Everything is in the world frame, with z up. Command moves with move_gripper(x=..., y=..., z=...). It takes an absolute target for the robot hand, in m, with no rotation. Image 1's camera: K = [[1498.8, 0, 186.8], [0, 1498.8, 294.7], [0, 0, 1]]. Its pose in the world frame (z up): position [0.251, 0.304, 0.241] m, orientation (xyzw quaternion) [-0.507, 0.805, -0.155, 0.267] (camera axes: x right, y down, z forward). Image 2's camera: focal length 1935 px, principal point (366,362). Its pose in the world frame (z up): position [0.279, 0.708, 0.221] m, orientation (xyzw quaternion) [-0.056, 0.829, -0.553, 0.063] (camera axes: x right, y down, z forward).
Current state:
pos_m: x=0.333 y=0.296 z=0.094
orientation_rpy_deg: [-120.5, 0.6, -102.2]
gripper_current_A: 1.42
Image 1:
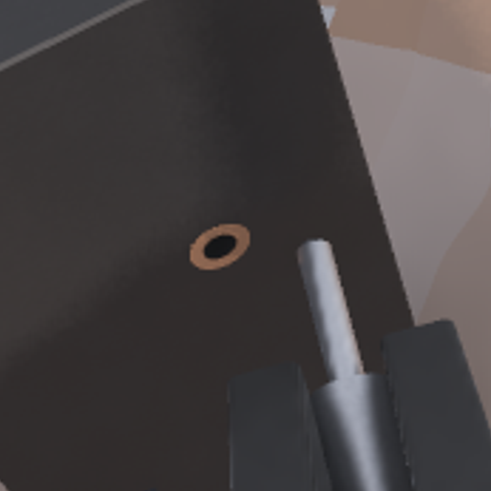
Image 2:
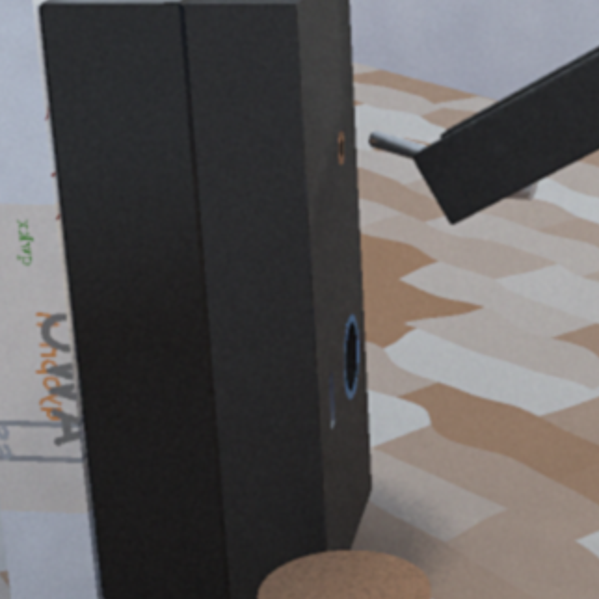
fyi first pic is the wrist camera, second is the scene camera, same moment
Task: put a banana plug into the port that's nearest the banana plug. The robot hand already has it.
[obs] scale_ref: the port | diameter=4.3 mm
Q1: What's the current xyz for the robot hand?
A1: x=0.333 y=0.296 z=0.094
